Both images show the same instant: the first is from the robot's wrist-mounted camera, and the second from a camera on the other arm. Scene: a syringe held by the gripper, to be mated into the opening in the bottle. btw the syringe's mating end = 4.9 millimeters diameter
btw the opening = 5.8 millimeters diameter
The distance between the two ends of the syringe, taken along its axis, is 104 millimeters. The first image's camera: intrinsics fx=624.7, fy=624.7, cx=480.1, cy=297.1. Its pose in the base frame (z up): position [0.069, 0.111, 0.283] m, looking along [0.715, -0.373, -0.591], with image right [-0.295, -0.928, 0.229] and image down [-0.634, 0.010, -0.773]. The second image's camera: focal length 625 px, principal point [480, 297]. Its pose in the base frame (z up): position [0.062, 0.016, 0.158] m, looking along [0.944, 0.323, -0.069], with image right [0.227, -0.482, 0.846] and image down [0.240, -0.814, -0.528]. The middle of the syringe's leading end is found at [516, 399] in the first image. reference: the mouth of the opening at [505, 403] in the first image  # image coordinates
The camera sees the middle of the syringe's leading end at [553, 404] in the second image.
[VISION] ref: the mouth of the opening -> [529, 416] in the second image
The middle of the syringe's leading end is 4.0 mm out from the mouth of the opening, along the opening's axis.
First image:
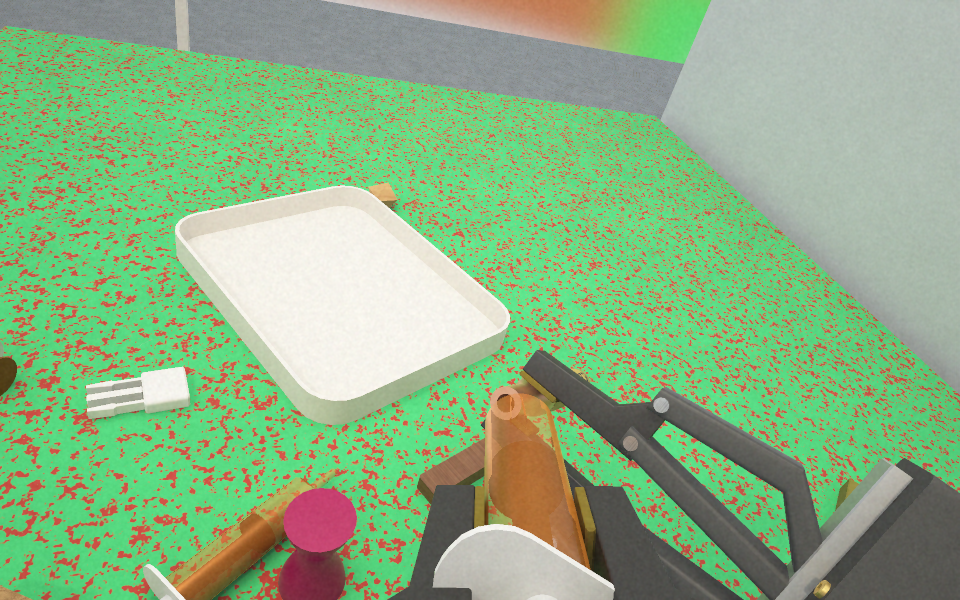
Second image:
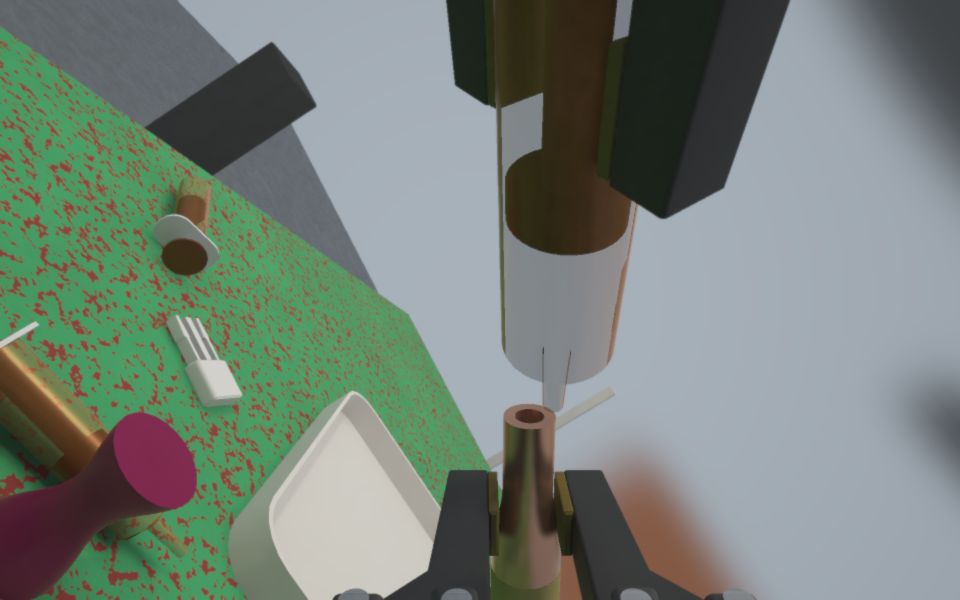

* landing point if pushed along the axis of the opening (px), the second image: [552, 422]
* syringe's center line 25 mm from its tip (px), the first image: [520, 437]
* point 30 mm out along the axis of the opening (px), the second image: [533, 267]
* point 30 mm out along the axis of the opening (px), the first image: [469, 412]
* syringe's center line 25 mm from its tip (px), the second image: [559, 311]
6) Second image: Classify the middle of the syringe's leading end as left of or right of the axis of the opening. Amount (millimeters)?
right, 4.4 mm
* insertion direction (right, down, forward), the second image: [0.00, 0.95, 0.30]
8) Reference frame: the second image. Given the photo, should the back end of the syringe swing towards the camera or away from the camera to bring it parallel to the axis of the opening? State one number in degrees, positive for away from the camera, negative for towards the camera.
27
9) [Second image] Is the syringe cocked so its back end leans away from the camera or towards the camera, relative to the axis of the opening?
towards
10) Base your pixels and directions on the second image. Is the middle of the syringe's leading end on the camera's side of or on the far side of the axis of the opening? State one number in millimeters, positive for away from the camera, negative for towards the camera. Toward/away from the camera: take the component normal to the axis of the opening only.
-2.3
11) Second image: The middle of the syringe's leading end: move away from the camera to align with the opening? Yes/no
yes
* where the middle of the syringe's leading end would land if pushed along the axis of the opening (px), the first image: [520, 398]
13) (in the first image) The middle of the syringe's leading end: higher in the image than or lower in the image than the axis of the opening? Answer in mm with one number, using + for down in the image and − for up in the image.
-0.2
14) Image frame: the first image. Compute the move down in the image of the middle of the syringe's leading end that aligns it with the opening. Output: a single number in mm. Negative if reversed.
0.2
